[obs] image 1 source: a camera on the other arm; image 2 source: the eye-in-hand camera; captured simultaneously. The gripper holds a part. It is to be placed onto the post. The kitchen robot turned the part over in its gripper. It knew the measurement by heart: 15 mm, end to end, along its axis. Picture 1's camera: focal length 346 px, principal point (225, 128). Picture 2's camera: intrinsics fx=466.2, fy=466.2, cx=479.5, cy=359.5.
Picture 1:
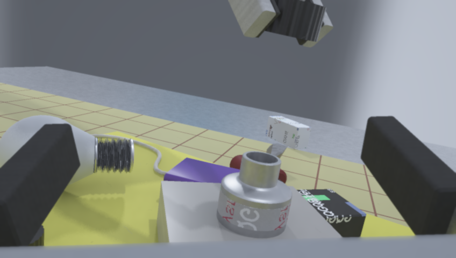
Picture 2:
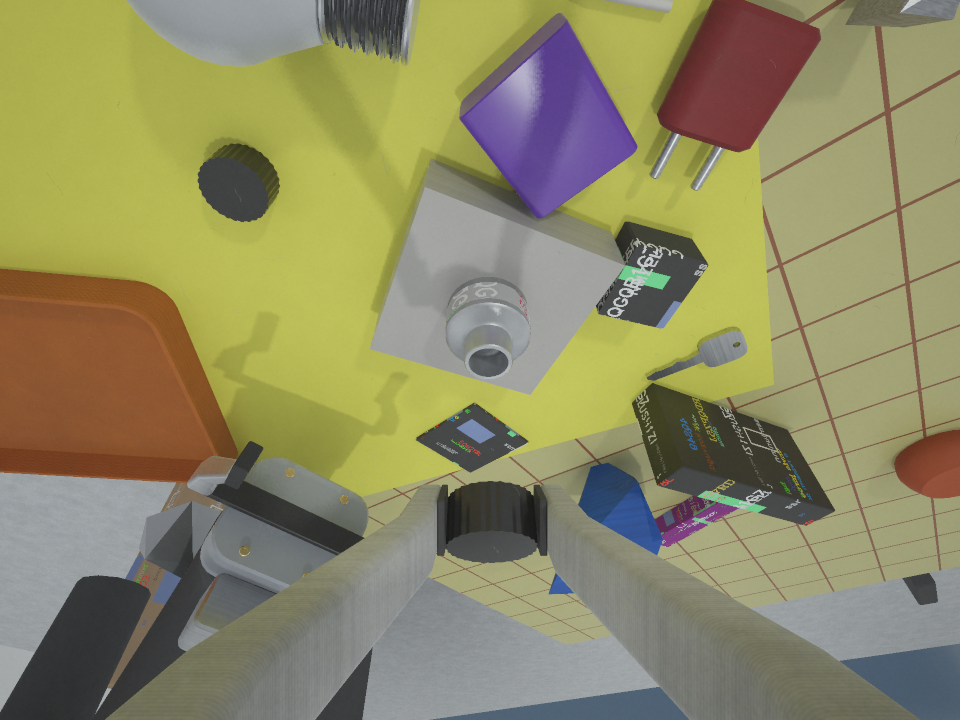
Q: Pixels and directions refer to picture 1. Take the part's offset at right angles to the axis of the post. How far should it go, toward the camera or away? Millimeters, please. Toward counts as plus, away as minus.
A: -1.5 mm
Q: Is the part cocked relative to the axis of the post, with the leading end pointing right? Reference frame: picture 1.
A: No
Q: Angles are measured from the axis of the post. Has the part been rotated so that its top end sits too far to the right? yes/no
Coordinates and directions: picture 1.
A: yes
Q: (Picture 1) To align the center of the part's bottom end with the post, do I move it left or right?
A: Left
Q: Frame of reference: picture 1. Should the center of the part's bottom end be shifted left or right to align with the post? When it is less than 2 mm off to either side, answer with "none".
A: none
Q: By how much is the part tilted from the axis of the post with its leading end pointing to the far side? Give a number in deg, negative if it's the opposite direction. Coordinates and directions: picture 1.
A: 3
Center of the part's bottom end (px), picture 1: (287, 35)
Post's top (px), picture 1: (262, 157)
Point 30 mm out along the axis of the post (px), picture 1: (272, 99)
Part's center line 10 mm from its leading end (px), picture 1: (293, 12)
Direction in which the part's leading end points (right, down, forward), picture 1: [-0.20, 0.93, 0.30]
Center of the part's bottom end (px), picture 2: (490, 500)
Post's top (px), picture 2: (488, 363)
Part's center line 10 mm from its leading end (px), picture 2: (491, 532)
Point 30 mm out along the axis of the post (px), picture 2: (489, 421)
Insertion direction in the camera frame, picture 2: [0.00, -0.69, 0.72]
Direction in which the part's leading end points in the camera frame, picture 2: [0.00, -0.76, 0.66]
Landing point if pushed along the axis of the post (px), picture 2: (488, 366)
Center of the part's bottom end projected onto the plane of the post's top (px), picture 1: (264, 158)
